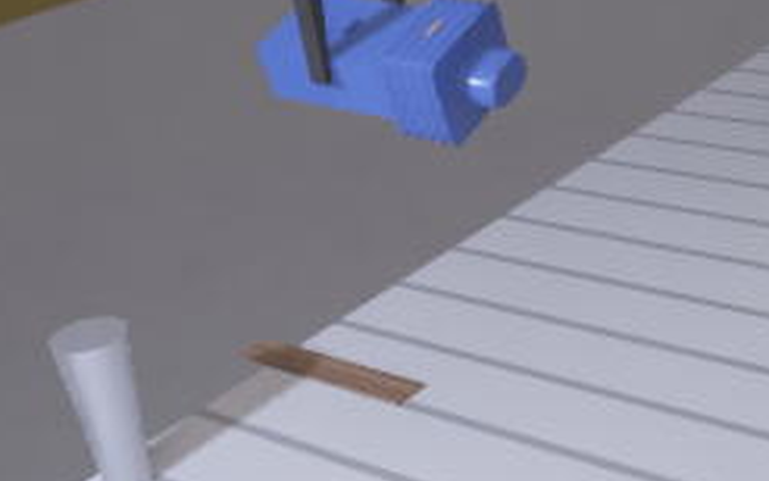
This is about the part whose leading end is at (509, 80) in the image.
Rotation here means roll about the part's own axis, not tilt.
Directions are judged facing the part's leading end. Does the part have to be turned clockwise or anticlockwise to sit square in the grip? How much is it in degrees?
clockwise, 18 degrees
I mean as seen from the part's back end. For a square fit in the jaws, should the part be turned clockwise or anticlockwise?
anticlockwise
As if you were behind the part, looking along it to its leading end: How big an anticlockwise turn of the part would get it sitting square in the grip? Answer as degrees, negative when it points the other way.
18
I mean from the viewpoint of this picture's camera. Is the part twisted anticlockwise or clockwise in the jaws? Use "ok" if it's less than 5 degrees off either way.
anticlockwise
